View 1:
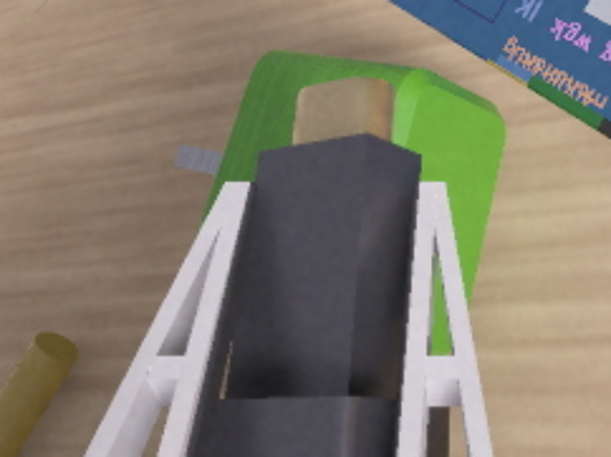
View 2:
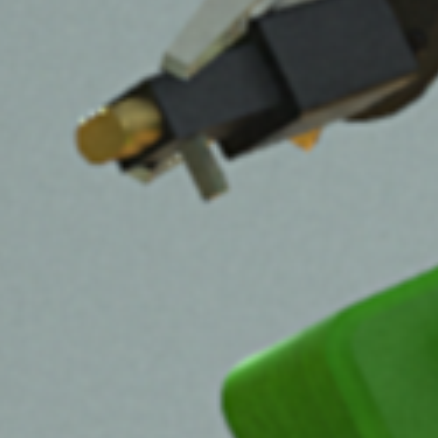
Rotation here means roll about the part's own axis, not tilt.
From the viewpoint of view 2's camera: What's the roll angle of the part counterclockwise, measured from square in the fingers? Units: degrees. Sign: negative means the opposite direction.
-29
